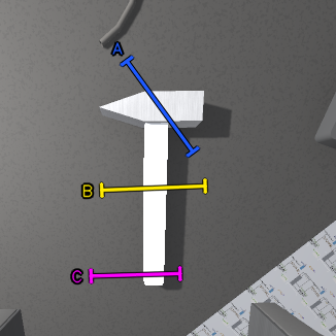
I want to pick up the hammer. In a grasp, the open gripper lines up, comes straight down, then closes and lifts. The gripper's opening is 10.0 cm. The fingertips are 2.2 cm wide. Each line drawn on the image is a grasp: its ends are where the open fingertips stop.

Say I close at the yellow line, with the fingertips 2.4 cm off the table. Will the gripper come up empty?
Yes
